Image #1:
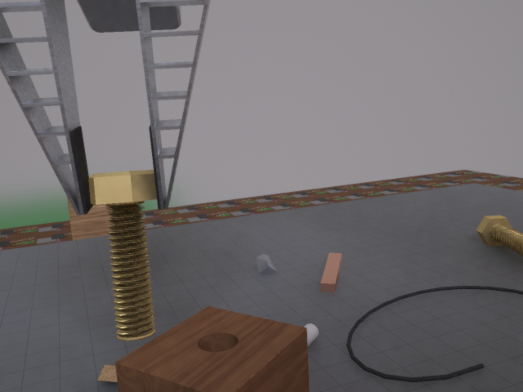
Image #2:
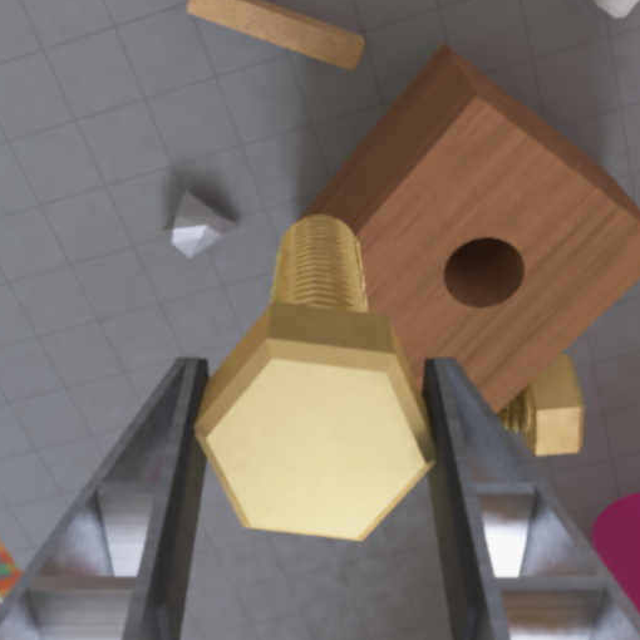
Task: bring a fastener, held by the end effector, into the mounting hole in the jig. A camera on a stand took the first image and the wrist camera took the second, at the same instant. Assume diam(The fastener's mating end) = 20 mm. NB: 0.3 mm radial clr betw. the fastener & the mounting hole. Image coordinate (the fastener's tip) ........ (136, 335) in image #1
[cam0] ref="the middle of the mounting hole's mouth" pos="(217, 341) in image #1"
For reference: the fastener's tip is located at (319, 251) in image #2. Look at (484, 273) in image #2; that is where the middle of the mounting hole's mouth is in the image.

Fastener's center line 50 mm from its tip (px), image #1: (128, 238)
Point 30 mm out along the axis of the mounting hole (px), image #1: (213, 285)
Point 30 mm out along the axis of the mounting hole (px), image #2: (510, 341)
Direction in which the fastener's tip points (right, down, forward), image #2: [0.01, -0.28, 0.96]
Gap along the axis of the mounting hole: 4 mm
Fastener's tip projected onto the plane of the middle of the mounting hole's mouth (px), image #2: (319, 244)
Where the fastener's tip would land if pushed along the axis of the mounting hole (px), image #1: (137, 341)

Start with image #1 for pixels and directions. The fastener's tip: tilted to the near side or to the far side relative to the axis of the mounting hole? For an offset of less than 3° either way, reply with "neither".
Near side

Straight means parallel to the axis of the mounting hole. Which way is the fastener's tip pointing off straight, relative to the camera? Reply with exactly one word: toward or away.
toward

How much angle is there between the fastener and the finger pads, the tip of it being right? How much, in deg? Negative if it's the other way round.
1

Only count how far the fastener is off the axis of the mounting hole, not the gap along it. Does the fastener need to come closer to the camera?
Yes.

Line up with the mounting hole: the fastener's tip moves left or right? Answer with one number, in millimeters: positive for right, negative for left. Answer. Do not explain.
40

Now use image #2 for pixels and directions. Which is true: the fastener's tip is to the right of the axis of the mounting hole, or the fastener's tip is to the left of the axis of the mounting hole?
Left

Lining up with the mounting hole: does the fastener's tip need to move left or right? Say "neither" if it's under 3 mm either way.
Right
